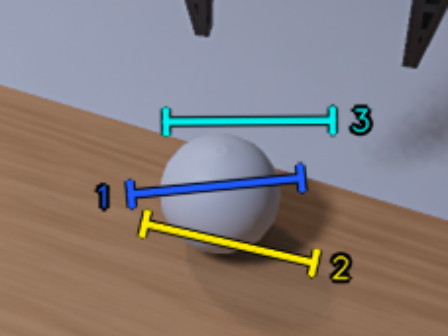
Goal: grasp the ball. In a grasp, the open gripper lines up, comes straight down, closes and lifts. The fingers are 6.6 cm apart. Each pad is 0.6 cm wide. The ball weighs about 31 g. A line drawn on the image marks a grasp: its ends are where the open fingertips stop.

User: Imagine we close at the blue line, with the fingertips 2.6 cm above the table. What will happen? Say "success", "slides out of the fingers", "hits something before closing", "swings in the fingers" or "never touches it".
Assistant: success
